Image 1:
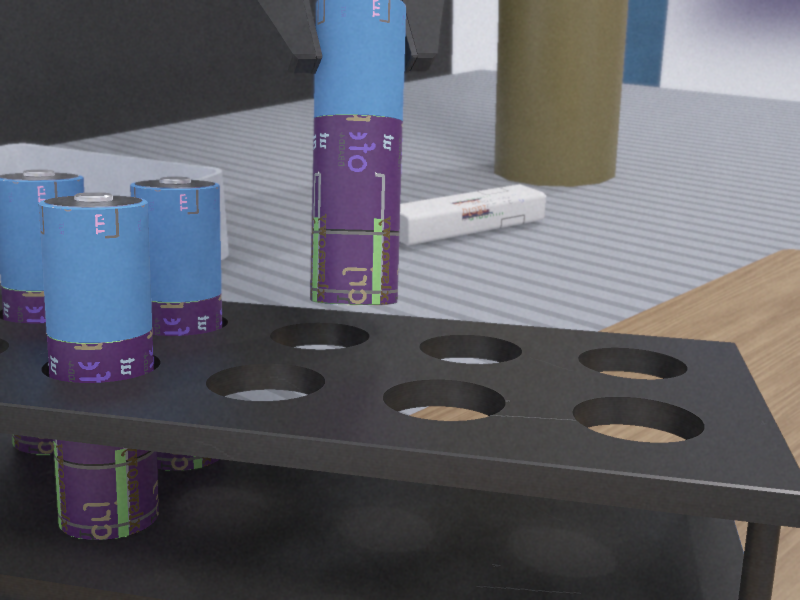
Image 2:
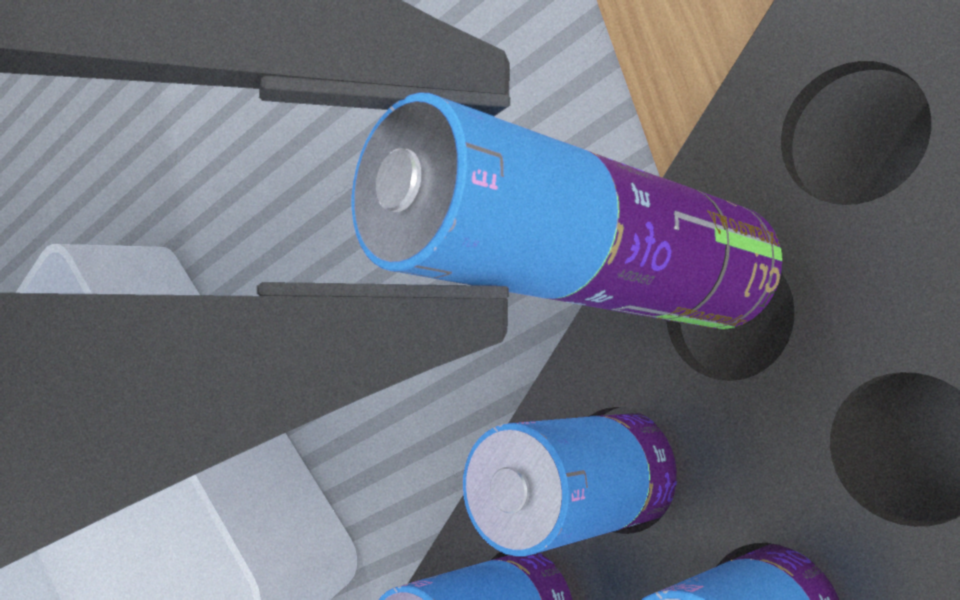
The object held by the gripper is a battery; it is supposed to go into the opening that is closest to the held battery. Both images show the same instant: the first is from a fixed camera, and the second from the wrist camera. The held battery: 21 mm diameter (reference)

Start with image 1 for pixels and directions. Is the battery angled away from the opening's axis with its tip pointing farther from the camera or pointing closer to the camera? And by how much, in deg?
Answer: Closer, 9°
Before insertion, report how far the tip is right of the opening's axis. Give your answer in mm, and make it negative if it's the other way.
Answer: 8.0
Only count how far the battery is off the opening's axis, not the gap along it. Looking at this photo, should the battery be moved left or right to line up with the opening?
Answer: It should be moved left.
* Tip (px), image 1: x=353, y=302
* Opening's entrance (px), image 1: x=320, y=335
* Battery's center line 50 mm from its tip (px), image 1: x=359, y=90
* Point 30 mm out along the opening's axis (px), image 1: x=321, y=211
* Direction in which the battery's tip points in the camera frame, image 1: [-0.03, 1.00, 0.07]
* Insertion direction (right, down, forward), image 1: [-0.03, 0.97, 0.23]
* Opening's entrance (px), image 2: x=727, y=313
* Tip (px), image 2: x=725, y=267
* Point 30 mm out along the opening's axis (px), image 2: x=648, y=304
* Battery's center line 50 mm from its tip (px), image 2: x=521, y=213
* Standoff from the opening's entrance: 8.4 mm
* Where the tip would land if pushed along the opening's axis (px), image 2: x=744, y=271
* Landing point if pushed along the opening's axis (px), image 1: x=353, y=336
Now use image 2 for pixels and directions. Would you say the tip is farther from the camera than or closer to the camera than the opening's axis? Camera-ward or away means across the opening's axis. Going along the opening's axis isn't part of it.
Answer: Closer
